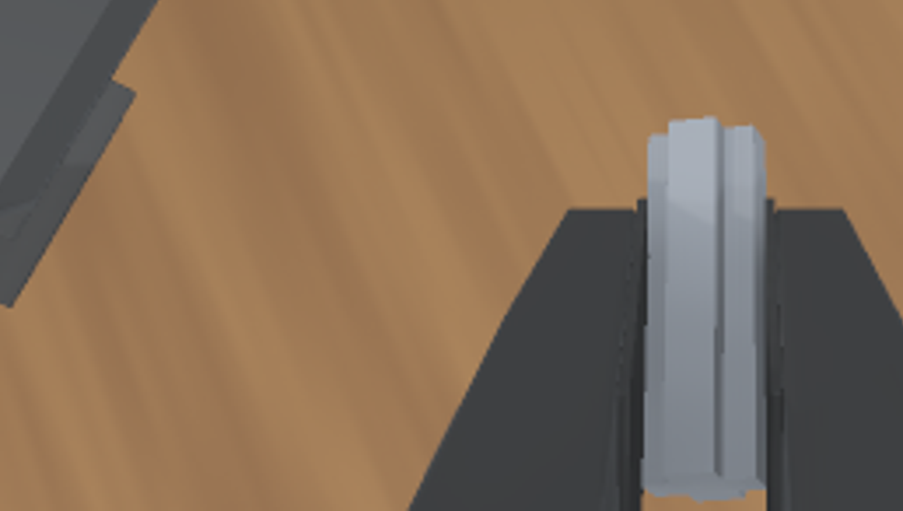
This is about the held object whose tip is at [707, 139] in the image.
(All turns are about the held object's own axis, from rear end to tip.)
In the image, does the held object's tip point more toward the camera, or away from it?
Away
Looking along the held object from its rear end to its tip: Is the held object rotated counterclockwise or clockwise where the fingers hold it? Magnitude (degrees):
15° counterclockwise
